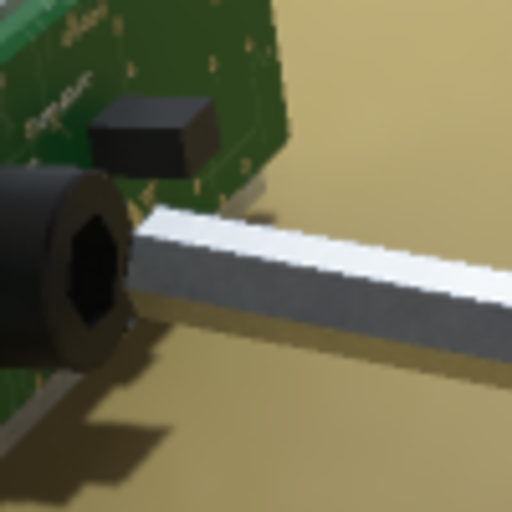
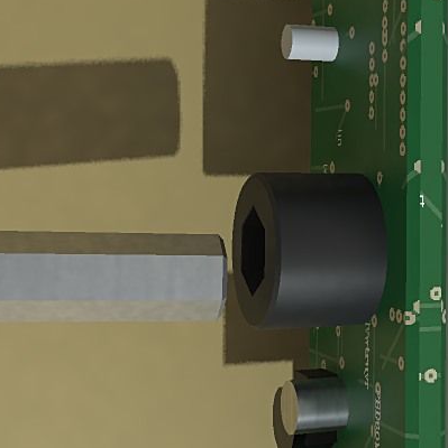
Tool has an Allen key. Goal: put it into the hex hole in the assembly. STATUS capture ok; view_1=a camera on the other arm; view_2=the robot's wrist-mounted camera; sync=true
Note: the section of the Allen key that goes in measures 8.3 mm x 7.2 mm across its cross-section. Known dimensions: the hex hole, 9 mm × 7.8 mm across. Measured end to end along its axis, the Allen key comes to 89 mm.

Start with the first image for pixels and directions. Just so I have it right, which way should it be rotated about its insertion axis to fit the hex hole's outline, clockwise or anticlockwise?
Clockwise

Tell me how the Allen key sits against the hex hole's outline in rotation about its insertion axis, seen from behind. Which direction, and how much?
Counterclockwise, 4 degrees

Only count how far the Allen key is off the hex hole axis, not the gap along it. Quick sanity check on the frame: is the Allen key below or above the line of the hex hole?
Above

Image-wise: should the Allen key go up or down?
Down

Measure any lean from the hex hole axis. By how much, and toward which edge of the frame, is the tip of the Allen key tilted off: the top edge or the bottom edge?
8° toward the top edge

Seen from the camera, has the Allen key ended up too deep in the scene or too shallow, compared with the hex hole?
Too deep

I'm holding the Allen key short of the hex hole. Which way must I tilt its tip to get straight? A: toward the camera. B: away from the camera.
B

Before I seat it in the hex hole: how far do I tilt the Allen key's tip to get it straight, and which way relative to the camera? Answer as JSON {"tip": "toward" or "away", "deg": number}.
{"tip": "away", "deg": 2}
